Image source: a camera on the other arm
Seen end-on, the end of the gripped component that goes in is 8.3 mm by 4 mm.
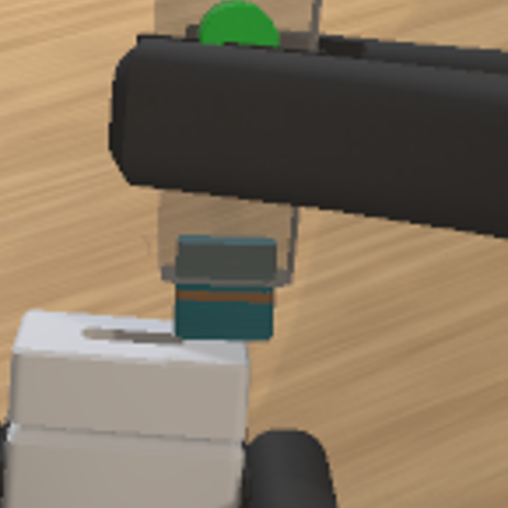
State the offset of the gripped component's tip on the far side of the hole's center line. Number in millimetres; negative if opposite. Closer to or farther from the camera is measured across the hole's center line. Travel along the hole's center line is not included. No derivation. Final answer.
+1.7
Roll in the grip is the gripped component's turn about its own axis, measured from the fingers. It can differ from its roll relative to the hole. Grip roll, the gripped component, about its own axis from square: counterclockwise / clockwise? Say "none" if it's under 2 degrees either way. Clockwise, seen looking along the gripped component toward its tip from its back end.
Counterclockwise
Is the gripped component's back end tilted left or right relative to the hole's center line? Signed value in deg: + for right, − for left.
-2.4
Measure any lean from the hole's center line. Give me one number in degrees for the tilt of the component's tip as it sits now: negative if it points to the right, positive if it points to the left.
-2.4°
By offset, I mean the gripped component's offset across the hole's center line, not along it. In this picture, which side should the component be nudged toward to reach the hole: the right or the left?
It should be nudged toward the left.
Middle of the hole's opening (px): (133, 336)
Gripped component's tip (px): (222, 335)
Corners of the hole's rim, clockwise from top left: (83, 327), (184, 334), (184, 346), (81, 338)
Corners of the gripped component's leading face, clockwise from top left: (175, 329), (267, 332), (270, 342), (176, 339)
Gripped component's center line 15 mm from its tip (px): (230, 160)
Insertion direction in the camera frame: [-0.08, 0.98, 0.20]
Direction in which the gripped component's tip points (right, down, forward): [-0.04, 0.98, 0.20]
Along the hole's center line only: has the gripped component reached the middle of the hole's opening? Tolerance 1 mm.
Yes
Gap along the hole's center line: 0.3 mm
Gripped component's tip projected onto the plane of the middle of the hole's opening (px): (222, 339)
